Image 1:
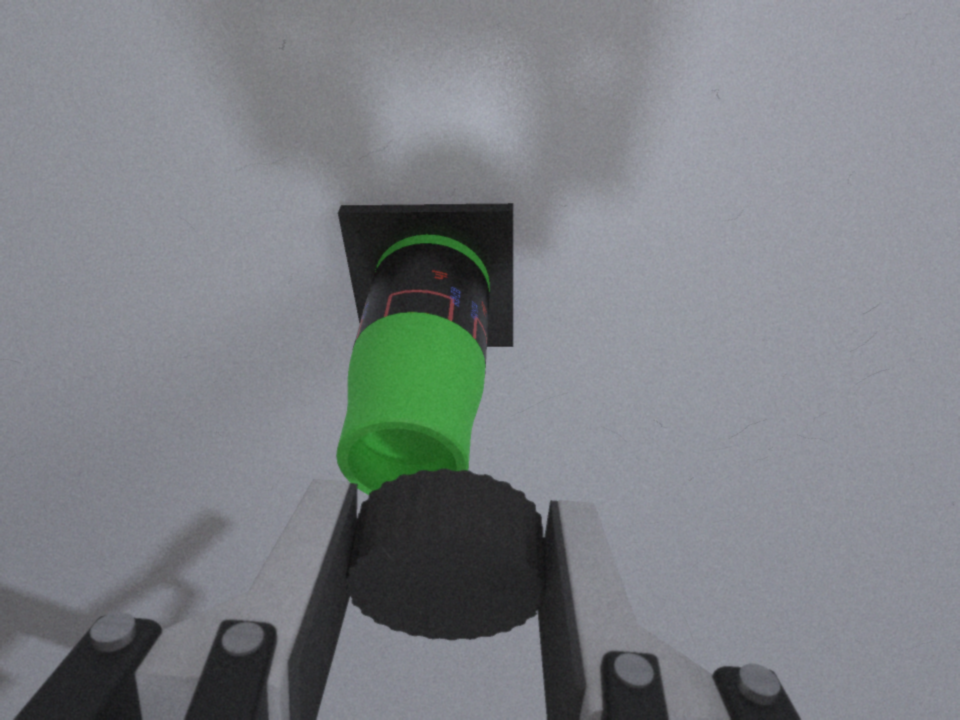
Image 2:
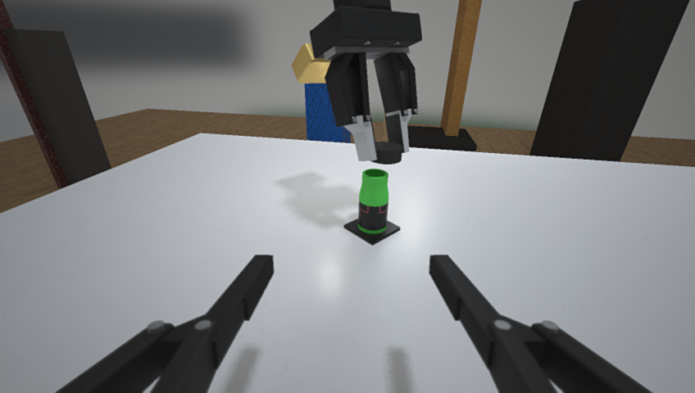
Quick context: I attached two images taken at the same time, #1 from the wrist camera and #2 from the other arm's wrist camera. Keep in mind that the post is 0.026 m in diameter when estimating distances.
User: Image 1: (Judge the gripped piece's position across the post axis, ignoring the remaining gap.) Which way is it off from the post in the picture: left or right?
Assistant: Right
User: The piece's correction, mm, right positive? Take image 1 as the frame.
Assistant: -10 mm
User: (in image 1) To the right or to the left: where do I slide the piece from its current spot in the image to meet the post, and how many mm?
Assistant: To the left, 10 mm
